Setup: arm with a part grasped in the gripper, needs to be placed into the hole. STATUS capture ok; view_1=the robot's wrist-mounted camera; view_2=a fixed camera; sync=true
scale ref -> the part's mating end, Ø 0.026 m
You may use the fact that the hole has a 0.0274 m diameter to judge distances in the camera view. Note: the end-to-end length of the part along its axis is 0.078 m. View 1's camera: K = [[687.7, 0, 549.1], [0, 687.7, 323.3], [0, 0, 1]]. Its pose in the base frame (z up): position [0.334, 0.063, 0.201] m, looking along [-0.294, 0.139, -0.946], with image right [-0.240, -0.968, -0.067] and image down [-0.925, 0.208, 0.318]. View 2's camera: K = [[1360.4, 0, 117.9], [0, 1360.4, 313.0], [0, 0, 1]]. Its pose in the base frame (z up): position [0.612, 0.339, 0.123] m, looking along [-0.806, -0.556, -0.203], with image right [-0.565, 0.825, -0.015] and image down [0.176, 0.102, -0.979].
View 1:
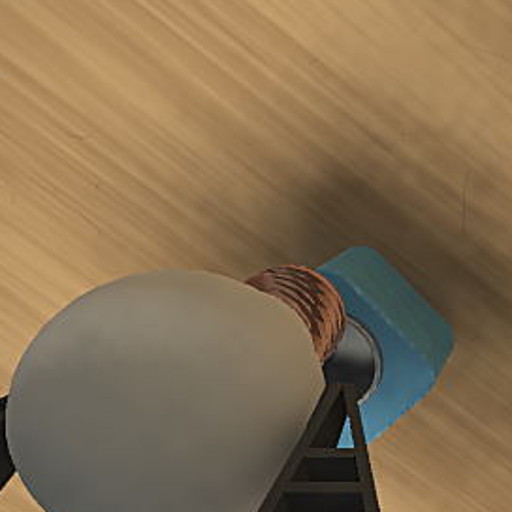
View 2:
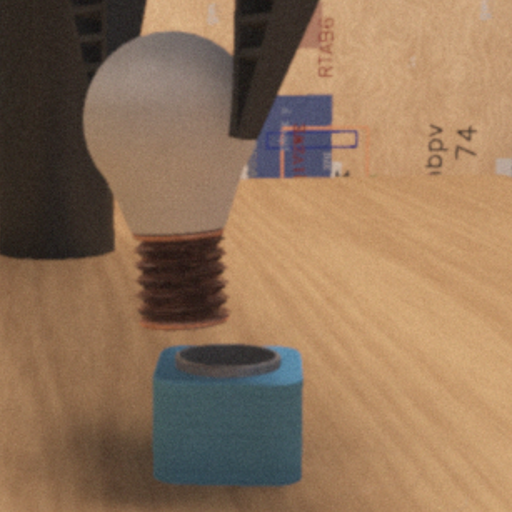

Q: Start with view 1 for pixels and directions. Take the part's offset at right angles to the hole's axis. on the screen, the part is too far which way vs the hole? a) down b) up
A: b

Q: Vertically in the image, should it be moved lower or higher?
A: Lower

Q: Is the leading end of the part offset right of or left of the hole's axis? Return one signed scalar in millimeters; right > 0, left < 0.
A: -0.8

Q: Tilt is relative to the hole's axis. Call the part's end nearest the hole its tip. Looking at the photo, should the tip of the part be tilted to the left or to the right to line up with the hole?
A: To the right.

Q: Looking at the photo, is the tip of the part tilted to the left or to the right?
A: To the left.

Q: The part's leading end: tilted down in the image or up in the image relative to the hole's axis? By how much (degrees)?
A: Down, 1°

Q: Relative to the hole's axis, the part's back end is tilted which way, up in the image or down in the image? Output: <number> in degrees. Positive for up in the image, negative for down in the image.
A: +1
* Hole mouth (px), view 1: (325, 363)
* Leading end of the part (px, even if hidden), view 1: (296, 313)
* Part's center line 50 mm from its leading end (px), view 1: (196, 395)
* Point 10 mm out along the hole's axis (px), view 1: (310, 377)
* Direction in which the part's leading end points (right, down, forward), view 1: [0.00, -0.30, 0.95]
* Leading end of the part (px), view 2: (184, 322)
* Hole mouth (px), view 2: (227, 354)
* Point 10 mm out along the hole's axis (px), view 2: (227, 320)
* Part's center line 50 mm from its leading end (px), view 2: (172, 139)
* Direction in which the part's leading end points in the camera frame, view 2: [0.07, 0.98, 0.16]
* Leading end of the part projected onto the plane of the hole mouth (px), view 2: (184, 365)
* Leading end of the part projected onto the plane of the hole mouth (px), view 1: (315, 299)

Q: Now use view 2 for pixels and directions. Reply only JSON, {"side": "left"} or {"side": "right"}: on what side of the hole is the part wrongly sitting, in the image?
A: {"side": "left"}

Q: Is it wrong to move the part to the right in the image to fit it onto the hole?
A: No
